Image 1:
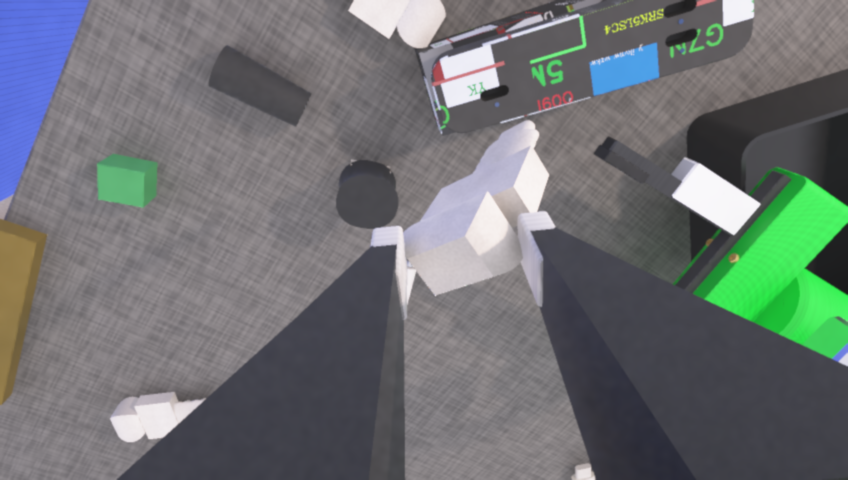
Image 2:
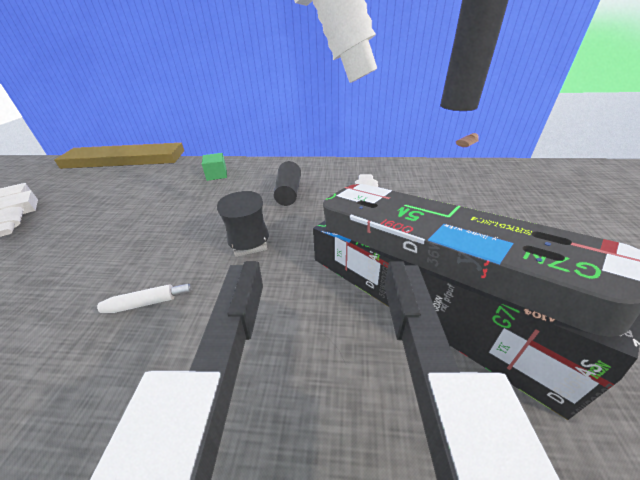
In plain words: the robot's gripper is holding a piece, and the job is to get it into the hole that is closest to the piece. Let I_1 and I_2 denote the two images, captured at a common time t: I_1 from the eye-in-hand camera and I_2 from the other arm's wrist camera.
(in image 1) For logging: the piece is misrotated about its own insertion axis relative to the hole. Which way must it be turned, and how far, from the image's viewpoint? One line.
clockwise 18.5 degrees
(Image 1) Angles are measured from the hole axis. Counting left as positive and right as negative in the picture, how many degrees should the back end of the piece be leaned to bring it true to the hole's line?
-18.7°
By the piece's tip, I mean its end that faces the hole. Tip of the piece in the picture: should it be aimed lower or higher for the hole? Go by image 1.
lower
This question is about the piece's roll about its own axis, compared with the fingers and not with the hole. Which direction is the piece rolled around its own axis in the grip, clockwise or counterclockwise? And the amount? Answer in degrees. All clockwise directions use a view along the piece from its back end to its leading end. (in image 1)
counterclockwise, 30.9°
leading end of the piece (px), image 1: (517,131)
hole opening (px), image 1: (494,93)
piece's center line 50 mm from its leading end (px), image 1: (480,205)
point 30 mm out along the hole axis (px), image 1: (501,108)
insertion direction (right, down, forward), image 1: [0.03, -0.48, 0.88]
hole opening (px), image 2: (366,203)
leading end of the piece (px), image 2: (363,76)
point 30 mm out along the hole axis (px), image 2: (364,151)
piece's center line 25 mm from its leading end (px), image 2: (342,13)
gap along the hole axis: 63.5 mm
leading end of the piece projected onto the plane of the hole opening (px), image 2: (368,204)
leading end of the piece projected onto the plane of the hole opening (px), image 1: (497,92)
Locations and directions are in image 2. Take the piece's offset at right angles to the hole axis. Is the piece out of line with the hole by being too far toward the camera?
Yes
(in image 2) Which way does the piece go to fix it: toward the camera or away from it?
Away from the camera, 1.2 mm.
